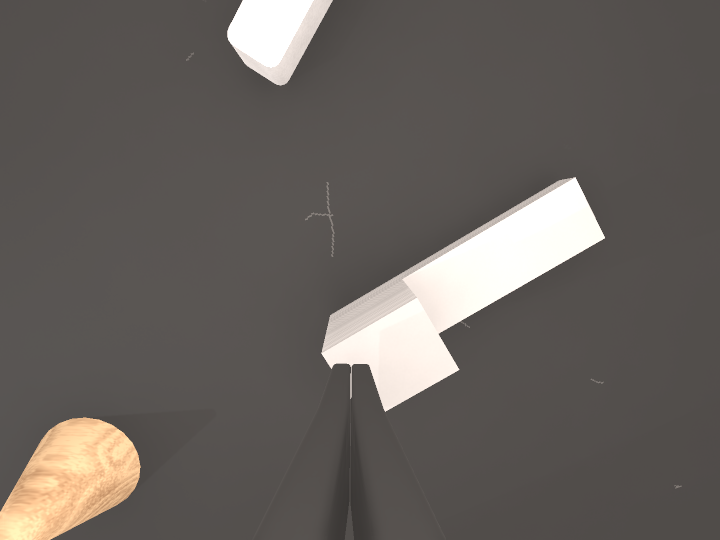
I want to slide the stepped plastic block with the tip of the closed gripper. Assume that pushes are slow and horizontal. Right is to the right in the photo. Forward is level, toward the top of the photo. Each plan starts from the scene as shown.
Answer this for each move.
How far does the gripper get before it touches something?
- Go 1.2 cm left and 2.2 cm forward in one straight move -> All the way
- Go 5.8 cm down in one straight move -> About 1.2 cm
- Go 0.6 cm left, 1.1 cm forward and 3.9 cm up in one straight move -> All the way
